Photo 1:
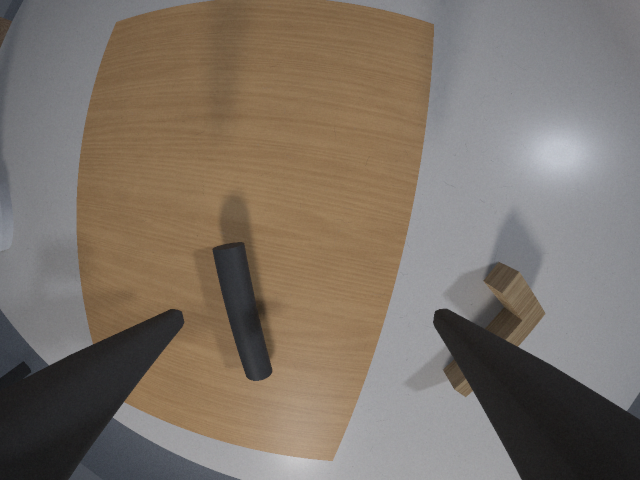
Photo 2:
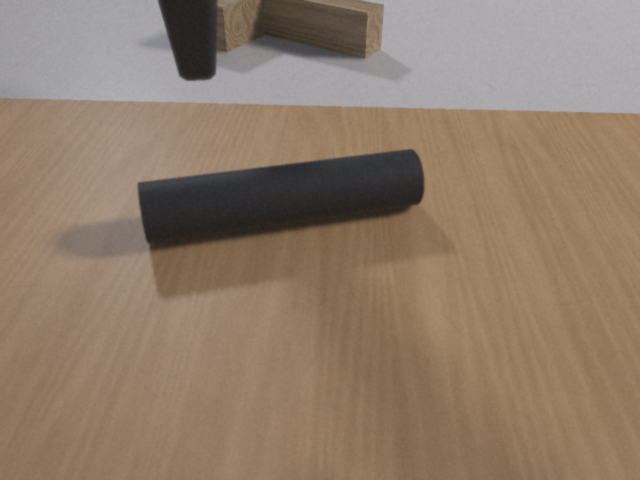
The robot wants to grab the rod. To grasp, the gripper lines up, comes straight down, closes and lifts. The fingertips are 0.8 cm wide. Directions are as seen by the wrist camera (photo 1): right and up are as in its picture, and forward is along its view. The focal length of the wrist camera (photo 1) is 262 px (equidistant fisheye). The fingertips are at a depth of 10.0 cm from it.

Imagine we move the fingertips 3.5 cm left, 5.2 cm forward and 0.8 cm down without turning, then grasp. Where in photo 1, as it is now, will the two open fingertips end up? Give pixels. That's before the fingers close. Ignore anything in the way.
[177, 302] and [340, 307]

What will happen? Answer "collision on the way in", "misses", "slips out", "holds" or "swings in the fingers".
holds
